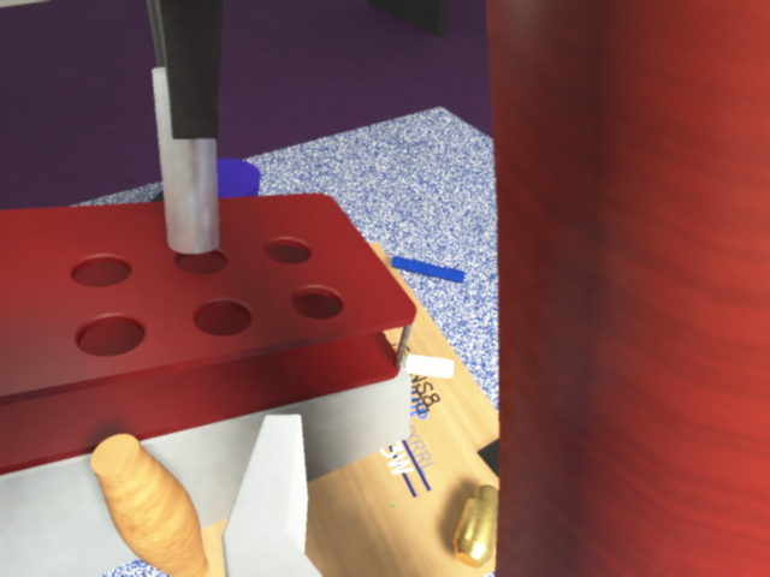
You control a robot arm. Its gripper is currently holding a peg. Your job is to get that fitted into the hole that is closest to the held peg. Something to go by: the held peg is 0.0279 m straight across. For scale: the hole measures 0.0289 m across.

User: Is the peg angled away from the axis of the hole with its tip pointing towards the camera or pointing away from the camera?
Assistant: towards
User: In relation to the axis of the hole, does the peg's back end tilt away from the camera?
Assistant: yes
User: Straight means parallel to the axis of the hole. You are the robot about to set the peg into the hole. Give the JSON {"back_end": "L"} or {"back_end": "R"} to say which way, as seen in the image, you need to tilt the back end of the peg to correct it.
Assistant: {"back_end": "R"}
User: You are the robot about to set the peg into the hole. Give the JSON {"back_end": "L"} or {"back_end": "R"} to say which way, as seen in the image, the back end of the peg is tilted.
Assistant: {"back_end": "L"}
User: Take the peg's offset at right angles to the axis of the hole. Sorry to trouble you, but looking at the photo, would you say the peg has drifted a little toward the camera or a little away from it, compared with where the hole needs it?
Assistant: toward
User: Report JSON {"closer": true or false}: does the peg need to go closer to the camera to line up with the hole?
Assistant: {"closer": false}
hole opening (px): [202, 259]
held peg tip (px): [194, 242]
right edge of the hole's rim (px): [227, 259]
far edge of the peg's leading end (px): [194, 233]
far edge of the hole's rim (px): [201, 245]
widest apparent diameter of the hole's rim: 51 px
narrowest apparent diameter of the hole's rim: 28 px
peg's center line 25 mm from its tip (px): [191, 201]
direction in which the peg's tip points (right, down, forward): [-0.11, 0.87, 0.49]
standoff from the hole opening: 12.7 mm
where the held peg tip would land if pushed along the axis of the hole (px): [194, 261]
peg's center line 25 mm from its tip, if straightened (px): [193, 204]
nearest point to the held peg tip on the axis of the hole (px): [201, 241]
